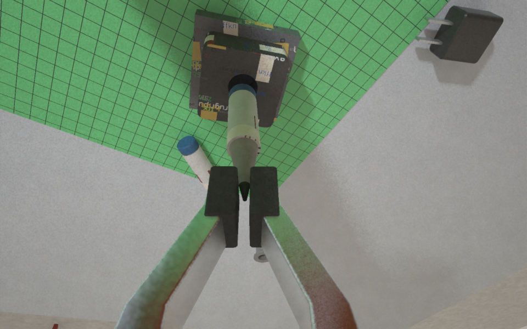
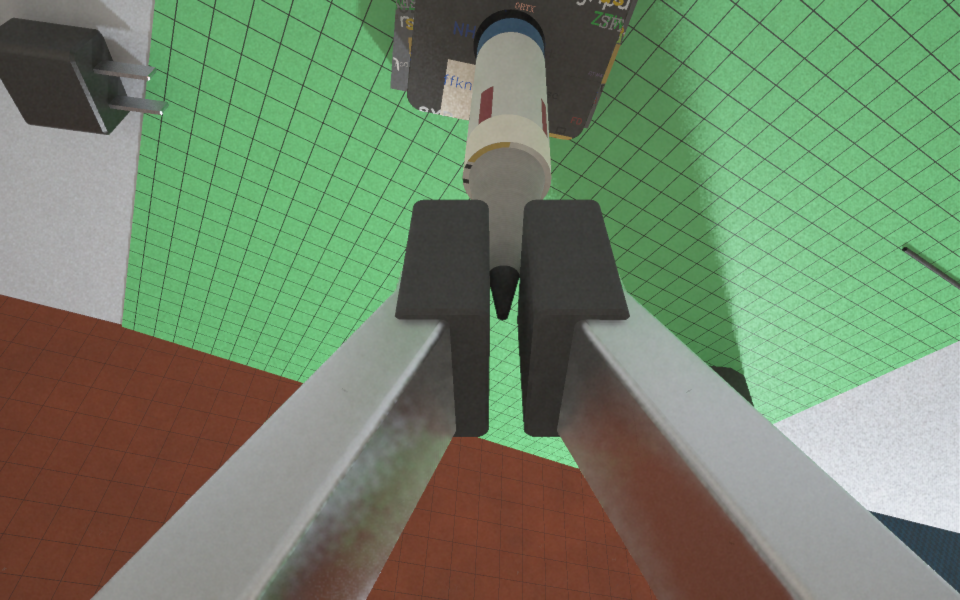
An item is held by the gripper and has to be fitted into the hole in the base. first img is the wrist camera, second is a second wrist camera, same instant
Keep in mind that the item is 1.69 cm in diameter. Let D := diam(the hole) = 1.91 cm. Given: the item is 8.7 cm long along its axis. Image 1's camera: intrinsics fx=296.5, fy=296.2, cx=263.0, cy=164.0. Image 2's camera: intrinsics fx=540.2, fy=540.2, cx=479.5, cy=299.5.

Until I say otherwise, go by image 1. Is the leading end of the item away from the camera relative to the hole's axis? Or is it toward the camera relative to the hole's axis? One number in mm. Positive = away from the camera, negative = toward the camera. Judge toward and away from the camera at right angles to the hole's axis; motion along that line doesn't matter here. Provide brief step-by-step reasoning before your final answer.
Image 1: leading end at [242, 95], hole at [242, 88]
Image 2: leading end at [510, 51], hole at [509, 47]
Let g be the gap along the axis, d the offset away from image 1's camera, and s the offset to the right in image 1
s ≈ -0.4 mm
In image 1 it looks 4.4 mm out along the axis: 0.47 g + 0.88 d = 4.4
In image 2 it looks 0.9 mm out along the axis: 0.41 g - 0.91 d = 0.9
Solving: g = 6.1 mm, d = 1.8 mm
Final answer: 1.8
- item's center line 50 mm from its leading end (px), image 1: [243, 144]
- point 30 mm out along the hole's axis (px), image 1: [243, 113]
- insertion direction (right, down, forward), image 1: [-0.06, -0.67, 0.74]
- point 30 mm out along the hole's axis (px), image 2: [507, 107]
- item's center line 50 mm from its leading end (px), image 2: [507, 169]
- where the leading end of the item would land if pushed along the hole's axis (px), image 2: [511, 40]
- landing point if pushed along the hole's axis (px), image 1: [242, 90]
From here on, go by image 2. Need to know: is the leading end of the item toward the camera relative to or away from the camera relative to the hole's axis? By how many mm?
toward, 1.8 mm
